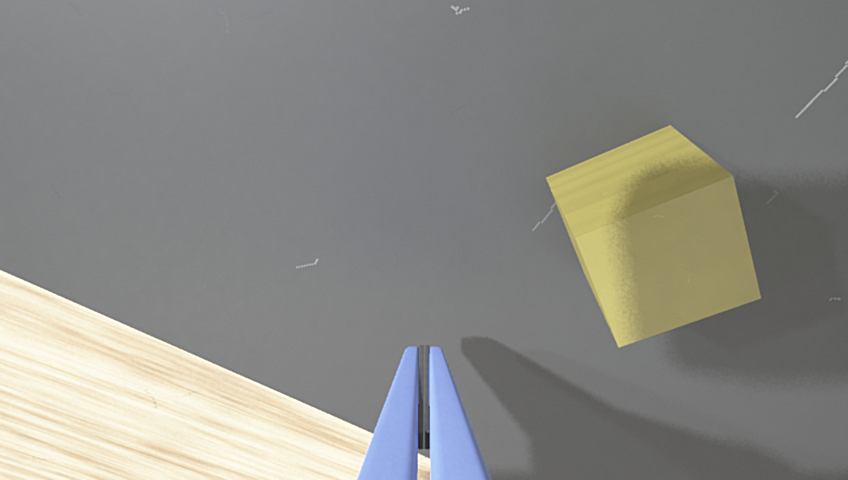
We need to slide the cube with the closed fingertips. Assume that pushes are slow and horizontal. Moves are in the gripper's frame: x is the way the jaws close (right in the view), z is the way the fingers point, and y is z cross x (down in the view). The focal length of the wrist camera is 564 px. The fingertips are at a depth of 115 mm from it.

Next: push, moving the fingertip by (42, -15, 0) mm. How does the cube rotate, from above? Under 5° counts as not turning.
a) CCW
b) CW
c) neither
a

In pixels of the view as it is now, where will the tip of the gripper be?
(644, 292)

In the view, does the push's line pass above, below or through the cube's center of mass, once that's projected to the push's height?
Below it

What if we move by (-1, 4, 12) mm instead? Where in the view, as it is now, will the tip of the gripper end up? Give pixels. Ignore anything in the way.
(419, 330)

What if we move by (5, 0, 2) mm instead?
(446, 347)

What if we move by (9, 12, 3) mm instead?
(465, 387)
